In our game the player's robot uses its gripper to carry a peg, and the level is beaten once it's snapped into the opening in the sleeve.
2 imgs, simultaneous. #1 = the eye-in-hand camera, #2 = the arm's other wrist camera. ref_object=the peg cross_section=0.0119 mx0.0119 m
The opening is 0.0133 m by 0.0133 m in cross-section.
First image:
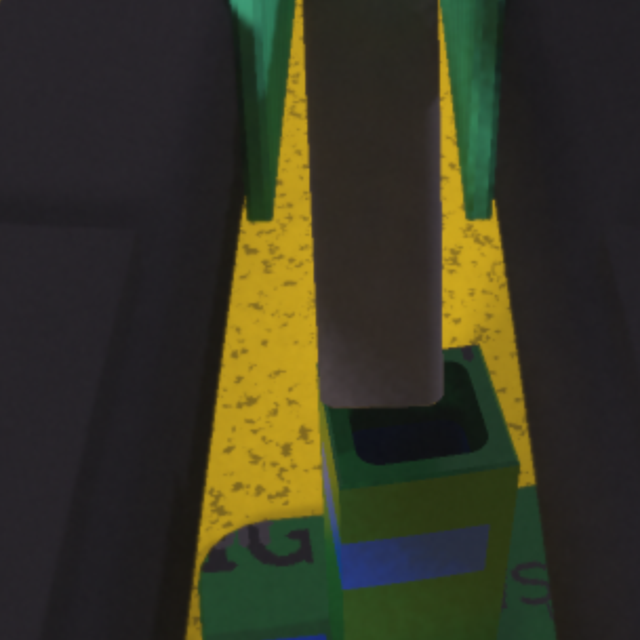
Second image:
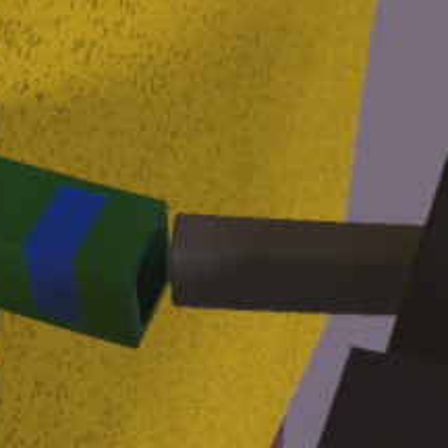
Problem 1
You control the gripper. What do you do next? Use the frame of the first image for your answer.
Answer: Swing the peg's tail end 16 deg nearer to the camera, pivoting on its tip. Turn it 9 deg anticlockwise, as seen from its tail end. Shift the peg 3 mm to the right and 1 mm nearer to the camera. Then guide it straight in.
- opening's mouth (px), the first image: (414, 410)
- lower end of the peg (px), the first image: (381, 380)
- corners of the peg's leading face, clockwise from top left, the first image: (330, 355), (431, 353), (436, 405), (326, 408)
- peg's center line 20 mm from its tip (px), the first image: (376, 200)
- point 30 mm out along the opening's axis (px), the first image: (420, 179)
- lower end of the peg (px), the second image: (172, 259)
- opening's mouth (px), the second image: (152, 276)
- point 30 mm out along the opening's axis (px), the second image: (326, 318)
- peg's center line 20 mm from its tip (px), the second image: (293, 265)
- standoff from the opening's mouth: 3 mm
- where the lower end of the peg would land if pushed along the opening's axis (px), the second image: (155, 254)
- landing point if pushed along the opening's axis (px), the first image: (381, 400)
